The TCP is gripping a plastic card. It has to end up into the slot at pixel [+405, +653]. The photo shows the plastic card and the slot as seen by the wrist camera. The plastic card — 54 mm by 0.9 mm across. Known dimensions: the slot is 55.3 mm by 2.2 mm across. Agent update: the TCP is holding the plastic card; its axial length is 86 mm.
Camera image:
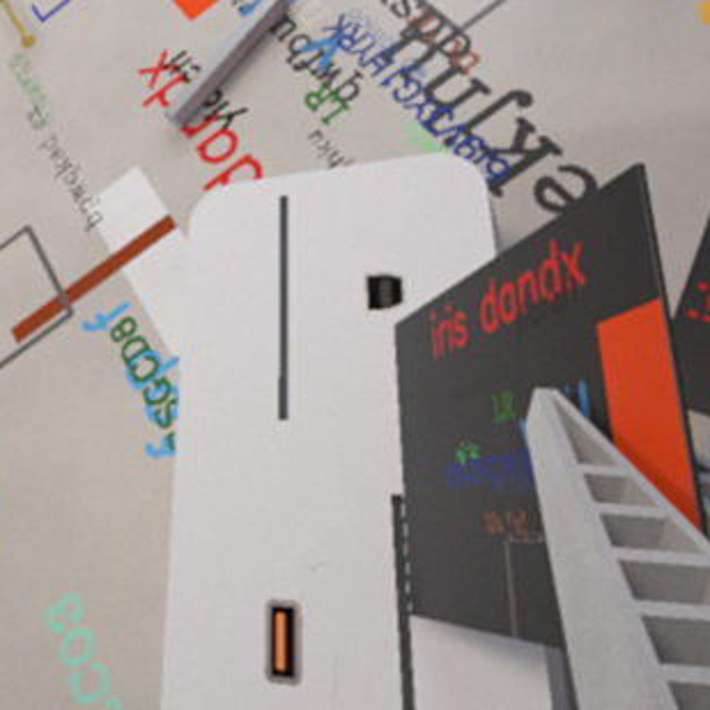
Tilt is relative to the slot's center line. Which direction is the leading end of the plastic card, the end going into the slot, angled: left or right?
left
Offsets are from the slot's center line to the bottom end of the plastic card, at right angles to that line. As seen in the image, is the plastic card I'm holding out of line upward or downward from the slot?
upward
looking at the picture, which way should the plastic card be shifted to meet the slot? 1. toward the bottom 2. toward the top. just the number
1
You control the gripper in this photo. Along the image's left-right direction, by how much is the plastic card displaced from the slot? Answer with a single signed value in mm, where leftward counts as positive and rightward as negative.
-6.6 mm
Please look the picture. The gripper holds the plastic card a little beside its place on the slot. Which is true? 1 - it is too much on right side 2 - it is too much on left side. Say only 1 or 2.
1
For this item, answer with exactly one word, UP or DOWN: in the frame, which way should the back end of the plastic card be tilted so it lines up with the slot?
UP
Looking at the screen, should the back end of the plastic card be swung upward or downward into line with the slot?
upward
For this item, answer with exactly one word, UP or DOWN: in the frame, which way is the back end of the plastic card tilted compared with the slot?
DOWN
